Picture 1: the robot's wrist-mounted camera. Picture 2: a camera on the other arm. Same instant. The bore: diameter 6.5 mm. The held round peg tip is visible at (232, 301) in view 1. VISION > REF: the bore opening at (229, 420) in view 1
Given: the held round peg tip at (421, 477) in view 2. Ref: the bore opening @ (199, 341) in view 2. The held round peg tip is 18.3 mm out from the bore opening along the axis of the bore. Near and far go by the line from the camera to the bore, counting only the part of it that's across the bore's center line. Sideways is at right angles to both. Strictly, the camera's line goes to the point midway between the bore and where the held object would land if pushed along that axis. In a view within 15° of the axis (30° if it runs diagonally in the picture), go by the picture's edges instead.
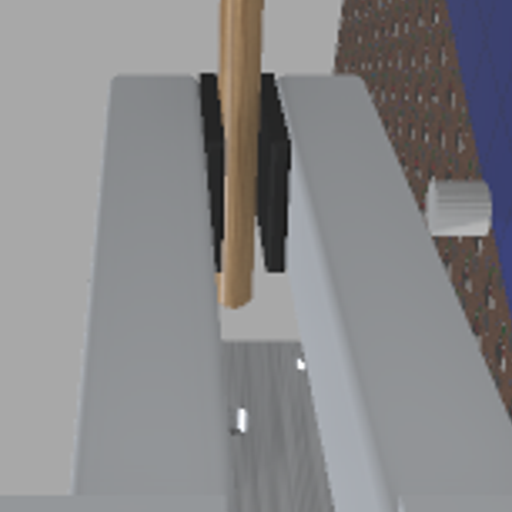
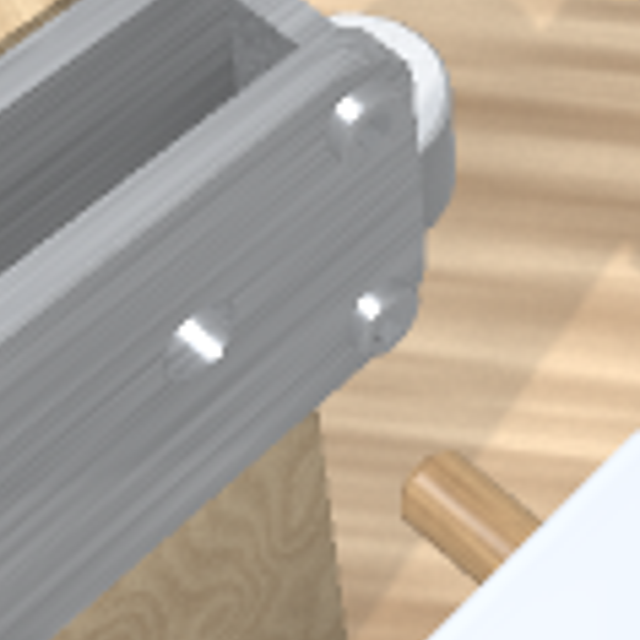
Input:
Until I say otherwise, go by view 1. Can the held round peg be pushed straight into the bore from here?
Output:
Not yet. Move the held round peg 0.27 cm to the near side. Then guide it straight in.
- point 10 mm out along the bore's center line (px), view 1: (231, 362)
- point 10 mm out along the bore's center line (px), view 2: (301, 429)
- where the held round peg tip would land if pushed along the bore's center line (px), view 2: (230, 316)
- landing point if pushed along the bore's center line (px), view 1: (229, 408)
